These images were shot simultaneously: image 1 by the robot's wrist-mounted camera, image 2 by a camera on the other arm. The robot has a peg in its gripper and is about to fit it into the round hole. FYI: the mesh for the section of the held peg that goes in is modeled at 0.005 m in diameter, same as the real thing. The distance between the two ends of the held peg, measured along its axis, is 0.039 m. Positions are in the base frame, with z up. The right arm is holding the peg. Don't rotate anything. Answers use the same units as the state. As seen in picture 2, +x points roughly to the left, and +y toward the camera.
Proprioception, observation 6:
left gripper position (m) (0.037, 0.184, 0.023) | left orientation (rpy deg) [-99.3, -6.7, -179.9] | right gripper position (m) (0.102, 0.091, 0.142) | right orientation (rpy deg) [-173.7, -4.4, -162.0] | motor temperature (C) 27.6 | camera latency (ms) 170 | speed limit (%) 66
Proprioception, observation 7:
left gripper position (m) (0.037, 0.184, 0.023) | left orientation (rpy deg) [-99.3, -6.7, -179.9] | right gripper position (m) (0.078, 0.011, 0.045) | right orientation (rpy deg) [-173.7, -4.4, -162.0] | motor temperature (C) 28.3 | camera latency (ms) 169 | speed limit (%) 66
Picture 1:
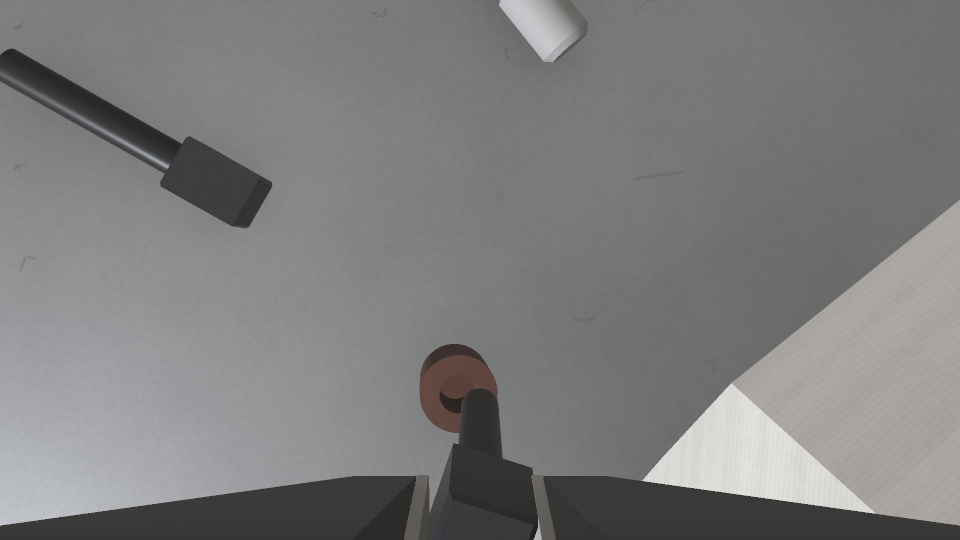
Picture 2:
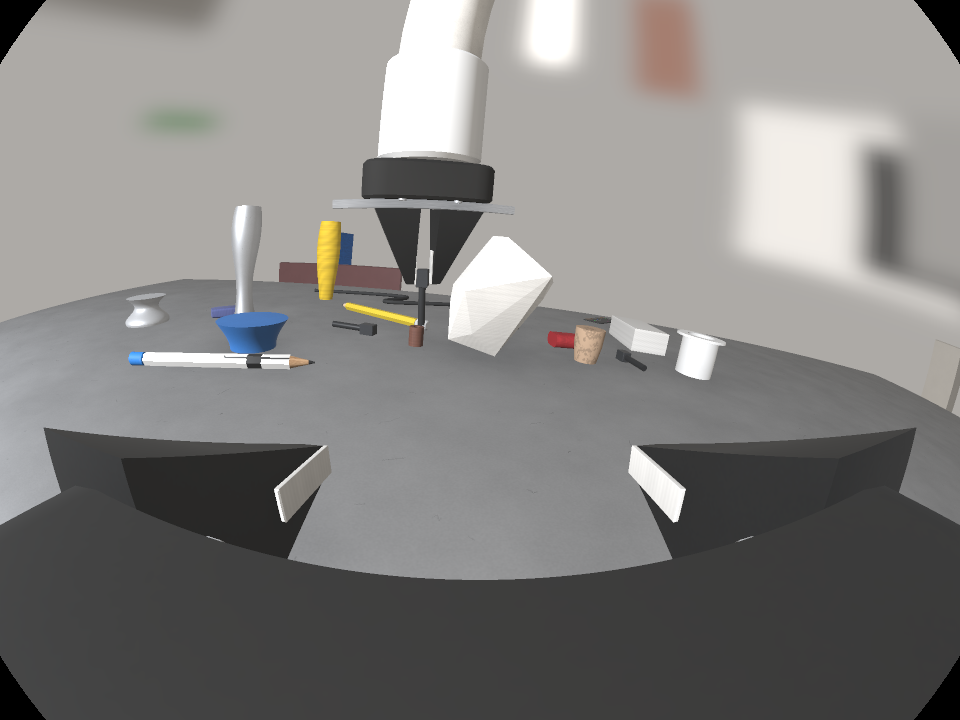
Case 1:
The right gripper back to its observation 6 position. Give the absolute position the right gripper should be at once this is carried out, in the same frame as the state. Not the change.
(0.102, 0.091, 0.142)
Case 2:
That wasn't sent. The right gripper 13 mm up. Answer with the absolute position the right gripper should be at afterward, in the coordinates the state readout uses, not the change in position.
(0.078, 0.011, 0.058)
